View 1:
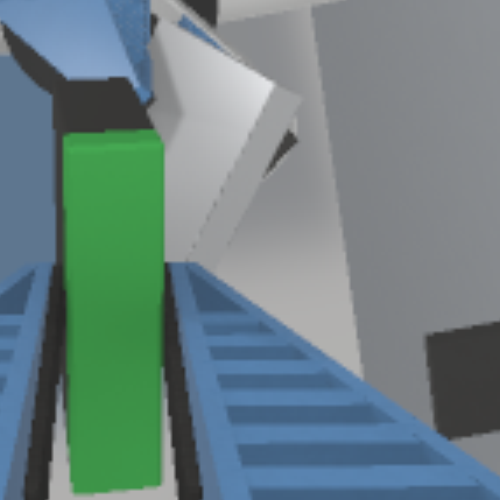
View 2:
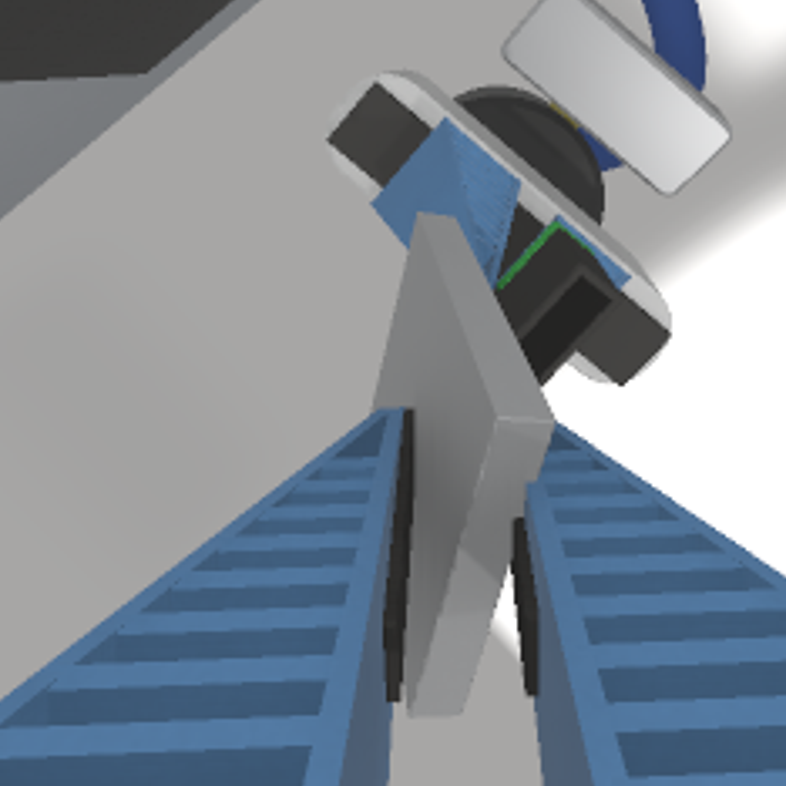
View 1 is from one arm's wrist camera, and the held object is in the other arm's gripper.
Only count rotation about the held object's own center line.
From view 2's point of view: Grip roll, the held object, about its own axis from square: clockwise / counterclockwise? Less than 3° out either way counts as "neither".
Clockwise
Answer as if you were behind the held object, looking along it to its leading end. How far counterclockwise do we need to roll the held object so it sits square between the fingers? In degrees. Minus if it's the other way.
15
